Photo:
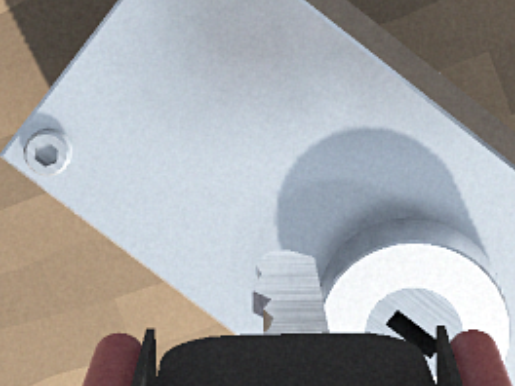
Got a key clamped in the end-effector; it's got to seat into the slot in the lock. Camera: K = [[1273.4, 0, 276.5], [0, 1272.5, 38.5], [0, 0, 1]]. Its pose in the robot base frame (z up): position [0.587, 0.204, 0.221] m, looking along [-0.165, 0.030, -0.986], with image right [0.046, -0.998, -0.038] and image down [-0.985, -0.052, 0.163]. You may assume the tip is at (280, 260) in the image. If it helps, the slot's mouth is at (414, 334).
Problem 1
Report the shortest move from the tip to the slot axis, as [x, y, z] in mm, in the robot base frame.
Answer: [-18.9, -18.8, 0.0]

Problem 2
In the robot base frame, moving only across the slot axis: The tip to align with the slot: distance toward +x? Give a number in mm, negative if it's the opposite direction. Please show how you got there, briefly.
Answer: Move to the right ≈ 16.6 mm, along [0.11, -0.99, 0.00]
Move away from the viewer ≈ 20.8 mm, along [-0.99, -0.11, 0.00]
x: 16.6 × 0.11 + 20.8 × -0.99 = -18.8 mm
Final answer: -18.8

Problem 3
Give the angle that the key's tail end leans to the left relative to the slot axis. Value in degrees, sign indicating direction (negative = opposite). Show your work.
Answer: Tip at (280, 260)
30 mm back along its center line: (290, 353)
If it were straight, that would be at (268, 367)
The difference has a component of 22.3 px to the right
At about 10.56 px/mm, that's 22.3 / 10.56 = 2.1 mm
Its tail end leans asin(2.1 / 30) = 4° that way, so its tip points to the left
Final answer: -4

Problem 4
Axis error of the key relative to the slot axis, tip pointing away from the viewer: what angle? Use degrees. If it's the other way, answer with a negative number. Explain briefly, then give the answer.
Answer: Tip at (280, 260)
30 mm back along its center line: (290, 353)
If it were straight, that would be at (268, 367)
The difference has a component of 12.2 px toward the viewer
At about 10.01 px/mm, that's 12.2 / 10.01 = 1.2 mm
Its tail end leans asin(1.2 / 30) = 2° that way, so its tip points away from the viewer
Final answer: 2

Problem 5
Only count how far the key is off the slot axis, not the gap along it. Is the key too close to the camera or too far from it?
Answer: Too close

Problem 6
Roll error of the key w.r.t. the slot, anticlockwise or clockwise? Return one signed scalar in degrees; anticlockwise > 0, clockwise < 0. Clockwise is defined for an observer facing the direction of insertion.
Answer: 39

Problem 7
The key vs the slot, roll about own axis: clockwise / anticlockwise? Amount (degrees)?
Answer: Anticlockwise, 39°

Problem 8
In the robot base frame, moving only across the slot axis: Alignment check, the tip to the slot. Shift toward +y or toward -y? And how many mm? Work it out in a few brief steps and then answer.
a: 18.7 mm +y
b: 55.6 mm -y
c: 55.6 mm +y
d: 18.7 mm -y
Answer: Move to the right ≈ 16.6 mm, along [0.11, -0.99, 0.00]
Move away from the viewer ≈ 20.8 mm, along [-0.99, -0.11, 0.00]
y: 16.6 × -0.99 + 20.8 × -0.11 = -18.7 mm
Final answer: d

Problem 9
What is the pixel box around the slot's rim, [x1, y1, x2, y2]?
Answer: [384, 309, 443, 358]

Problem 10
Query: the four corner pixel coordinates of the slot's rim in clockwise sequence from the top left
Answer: (397, 309), (443, 344), (430, 358), (384, 324)

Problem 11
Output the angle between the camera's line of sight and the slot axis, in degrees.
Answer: 23°

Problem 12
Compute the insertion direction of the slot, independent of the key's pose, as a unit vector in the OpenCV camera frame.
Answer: [0.04, -0.16, 0.99]

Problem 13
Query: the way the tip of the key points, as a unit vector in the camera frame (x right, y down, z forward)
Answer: [-0.03, -0.12, 0.99]

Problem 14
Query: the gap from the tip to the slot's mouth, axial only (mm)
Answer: 26.3 mm

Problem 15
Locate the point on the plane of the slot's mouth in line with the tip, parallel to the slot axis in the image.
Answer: (286, 197)
